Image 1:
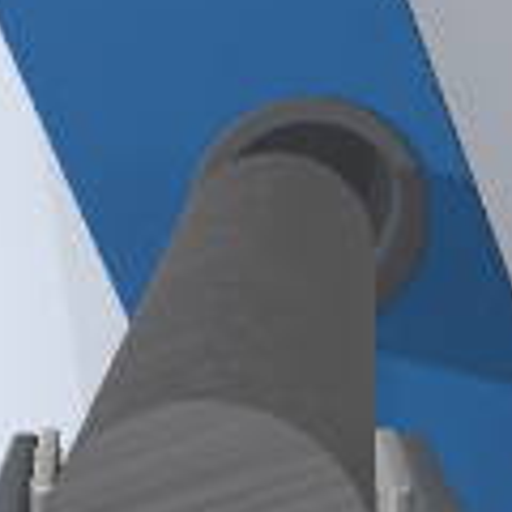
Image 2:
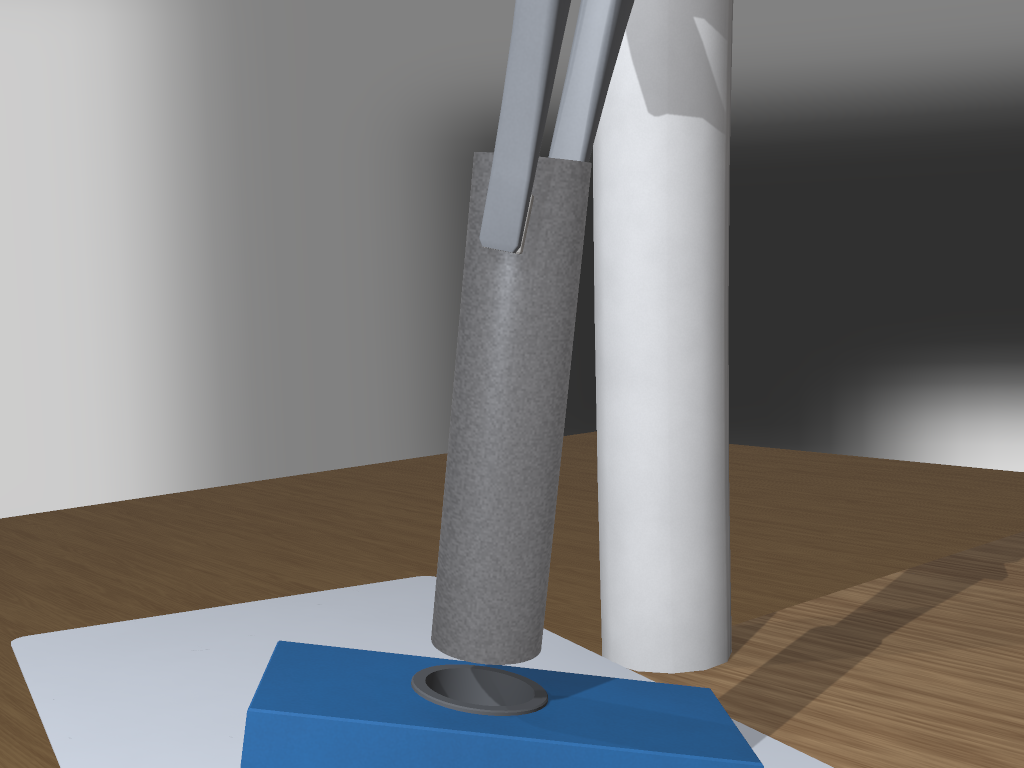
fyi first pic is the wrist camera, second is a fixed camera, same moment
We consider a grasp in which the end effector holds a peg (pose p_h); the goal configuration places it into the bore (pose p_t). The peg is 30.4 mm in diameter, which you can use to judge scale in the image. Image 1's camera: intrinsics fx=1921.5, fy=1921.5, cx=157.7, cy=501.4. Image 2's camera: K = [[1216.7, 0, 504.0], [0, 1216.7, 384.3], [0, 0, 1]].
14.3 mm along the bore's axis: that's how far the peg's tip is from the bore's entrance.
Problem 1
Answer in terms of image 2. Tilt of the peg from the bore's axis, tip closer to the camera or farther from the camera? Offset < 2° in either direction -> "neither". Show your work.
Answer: If it were straight, the peg would be seen about 74° from end-on
It's seen about 69° from end-on
Its rear end leans 74 - 69 = 5° closer to the camera, so its tip points farther from the camera
So: Farther

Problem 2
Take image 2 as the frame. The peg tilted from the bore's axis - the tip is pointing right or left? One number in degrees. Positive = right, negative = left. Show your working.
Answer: Tip at (486, 643)
50 mm back along its center line: (503, 465)
If it were straight, that would be at (510, 463)
The difference has a component of 6.4 px left
At about 3.71 px/mm, that's 6.4 / 3.71 = 1.7 mm
Its rear end leans asin(1.7 / 50) = 2° that way, so its tip points right
So: 2

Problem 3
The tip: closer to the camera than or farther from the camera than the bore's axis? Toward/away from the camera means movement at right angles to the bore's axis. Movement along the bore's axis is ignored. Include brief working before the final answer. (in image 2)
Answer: Image 2: tip at (486, 643), bore at (480, 686)
Image 1: tip at (274, 251), bore at (308, 219)
Let g be the gap along the axis, d the offset away from image 2's camera, and s the offset to the right in image 2
s ≈ 0.1 mm
In image 2 it looks 11.6 mm out along the axis: 0.95 g + 0.31 d = 11.6
In image 1 it looks -6.4 mm across the axis (right is positive): 1.0 d - 0.01 s = -6.4
Solving: g = 14.3 mm, d = -6.4 mm
So: Closer
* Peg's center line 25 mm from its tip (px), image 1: (266, 289)
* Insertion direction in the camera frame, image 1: [0.01, -0.34, 0.94]
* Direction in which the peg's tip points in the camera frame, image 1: [0.10, -0.33, 0.94]
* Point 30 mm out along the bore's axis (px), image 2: (494, 581)
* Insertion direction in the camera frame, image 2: [-0.13, 0.99, 0.07]
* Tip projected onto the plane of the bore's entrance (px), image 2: (479, 693)
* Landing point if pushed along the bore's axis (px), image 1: (270, 232)
